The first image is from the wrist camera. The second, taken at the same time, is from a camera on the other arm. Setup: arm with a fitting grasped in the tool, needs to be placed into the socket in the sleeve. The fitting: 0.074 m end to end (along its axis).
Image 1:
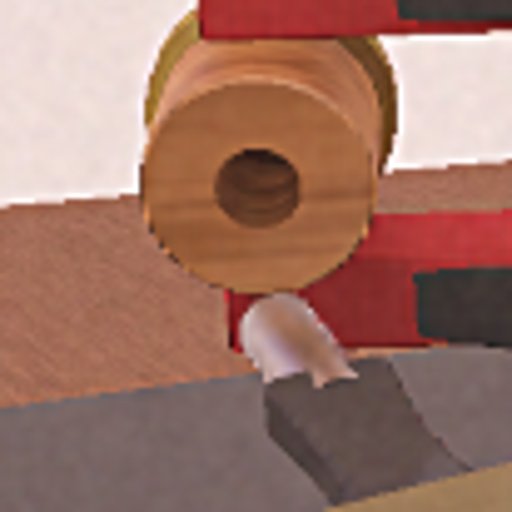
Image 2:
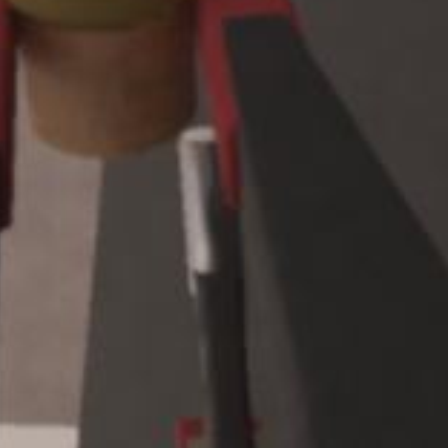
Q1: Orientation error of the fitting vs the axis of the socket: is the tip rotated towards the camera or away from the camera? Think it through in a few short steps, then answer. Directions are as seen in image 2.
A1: Tip at (206, 133)
30 mm back along its center line: (226, 390)
If it were straight, that would be at (215, 337)
The difference has a component of 66.1 px towards the camera
At about 6.38 px/mm, that's 66.1 / 6.38 = 10.4 mm
Its tail end leans asin(10.4 / 30) = 20° that way, so its tip points away from the camera
=> Away
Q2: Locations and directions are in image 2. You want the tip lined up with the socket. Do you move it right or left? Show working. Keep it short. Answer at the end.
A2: Tip at (206, 133), socket at (112, 107)
Gap along the axis ≈ 4.2 mm
Pushed straight in, it lands at (204, 103)
Its miss has a component of 92.9 px right
Scale that way ≈ 8.64 px/mm
Offset = 92.9 / 8.64 = 10.8 mm
=> Left
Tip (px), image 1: (274, 325)
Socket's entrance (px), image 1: (258, 189)
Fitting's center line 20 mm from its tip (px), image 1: (350, 426)
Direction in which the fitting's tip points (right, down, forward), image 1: [-0.42, -0.32, 0.85]
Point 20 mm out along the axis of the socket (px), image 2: (122, 248)
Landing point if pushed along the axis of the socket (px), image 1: (277, 304)
